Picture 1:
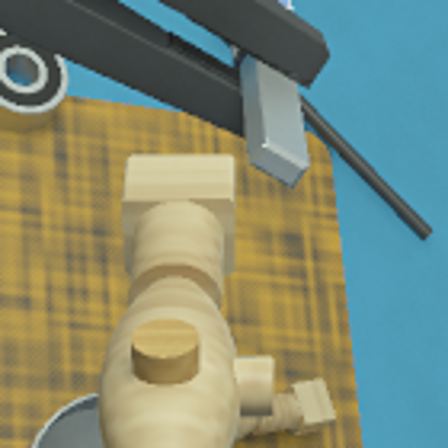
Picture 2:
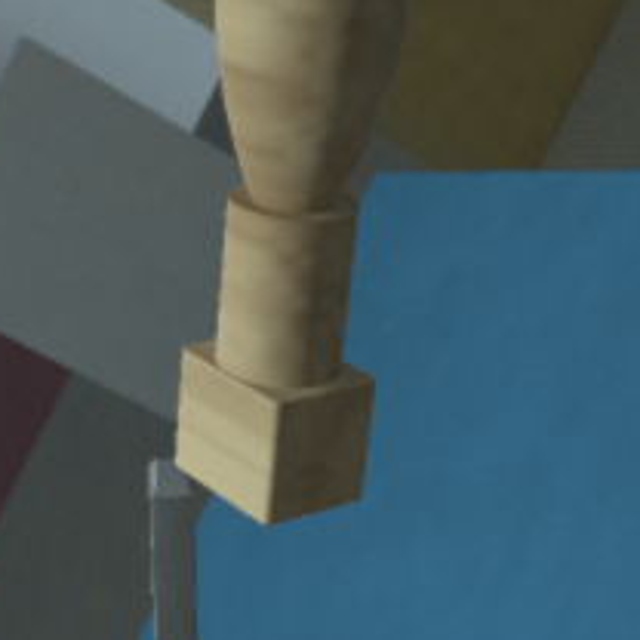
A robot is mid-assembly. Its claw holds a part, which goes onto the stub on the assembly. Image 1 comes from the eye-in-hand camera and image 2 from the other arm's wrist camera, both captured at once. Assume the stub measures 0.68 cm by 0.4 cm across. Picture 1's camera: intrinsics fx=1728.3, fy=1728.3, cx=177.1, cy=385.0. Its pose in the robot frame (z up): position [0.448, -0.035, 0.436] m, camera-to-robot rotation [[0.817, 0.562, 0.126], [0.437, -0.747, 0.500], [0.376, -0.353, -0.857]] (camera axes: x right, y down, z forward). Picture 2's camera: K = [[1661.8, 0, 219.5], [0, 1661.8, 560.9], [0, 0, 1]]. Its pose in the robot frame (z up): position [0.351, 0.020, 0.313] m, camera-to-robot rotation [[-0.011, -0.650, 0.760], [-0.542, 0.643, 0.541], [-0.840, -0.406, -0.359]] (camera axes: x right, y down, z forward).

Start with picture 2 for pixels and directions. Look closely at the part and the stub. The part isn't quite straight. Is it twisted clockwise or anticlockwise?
anticlockwise
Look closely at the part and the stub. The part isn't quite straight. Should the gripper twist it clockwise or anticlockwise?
clockwise
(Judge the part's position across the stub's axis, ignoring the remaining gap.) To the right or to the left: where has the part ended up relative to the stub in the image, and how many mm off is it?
To the right, 8.3 mm
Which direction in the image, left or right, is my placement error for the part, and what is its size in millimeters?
Right, 8.3 mm
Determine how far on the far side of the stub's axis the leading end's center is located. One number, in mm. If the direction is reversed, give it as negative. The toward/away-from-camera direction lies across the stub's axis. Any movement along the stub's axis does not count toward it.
-9.1
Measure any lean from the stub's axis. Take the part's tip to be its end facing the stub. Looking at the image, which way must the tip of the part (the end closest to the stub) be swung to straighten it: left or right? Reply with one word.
right
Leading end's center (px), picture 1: [181, 191]
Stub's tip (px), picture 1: [279, 166]
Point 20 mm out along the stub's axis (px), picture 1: [288, 241]
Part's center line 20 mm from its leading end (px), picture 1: [176, 280]
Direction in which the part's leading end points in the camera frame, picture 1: [0.03, -0.59, 0.80]
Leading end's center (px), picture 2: [267, 483]
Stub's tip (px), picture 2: [172, 472]
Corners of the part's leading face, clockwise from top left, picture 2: [171, 465], [268, 442], [365, 501], [265, 529]
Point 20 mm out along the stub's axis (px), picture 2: [166, 257]
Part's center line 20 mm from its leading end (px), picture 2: [288, 253]
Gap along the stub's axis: 3.3 mm
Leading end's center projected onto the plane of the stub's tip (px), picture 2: [267, 518]
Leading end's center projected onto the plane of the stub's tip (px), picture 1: [181, 180]
